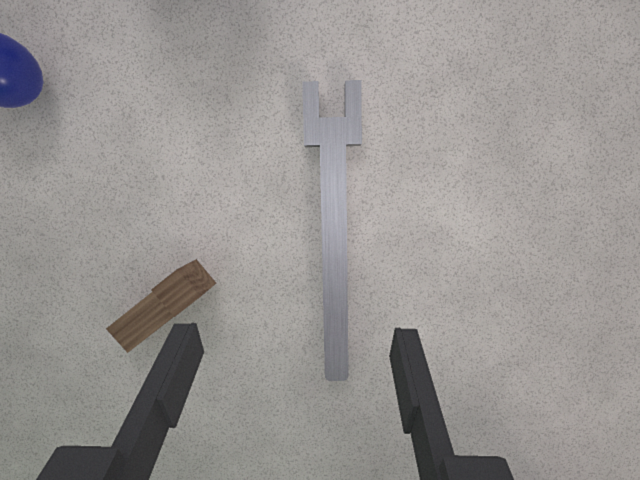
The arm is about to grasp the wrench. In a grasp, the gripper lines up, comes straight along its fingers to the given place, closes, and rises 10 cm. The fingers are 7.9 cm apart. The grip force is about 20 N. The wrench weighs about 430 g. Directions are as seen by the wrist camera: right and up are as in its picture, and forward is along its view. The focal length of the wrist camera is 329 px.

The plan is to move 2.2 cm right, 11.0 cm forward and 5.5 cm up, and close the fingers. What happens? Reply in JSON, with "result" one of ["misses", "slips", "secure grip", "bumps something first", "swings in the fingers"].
{"result": "secure grip"}

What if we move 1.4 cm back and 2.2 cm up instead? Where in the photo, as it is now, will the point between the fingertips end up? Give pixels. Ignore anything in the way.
[293, 292]

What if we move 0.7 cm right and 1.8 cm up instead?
[312, 295]

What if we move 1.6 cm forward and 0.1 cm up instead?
[298, 327]

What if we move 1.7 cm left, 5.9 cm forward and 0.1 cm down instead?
[275, 311]

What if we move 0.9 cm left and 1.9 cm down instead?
[275, 385]

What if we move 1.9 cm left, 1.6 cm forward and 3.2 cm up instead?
[257, 260]

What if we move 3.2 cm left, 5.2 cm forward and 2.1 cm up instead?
[246, 275]

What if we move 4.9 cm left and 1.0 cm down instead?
[177, 362]
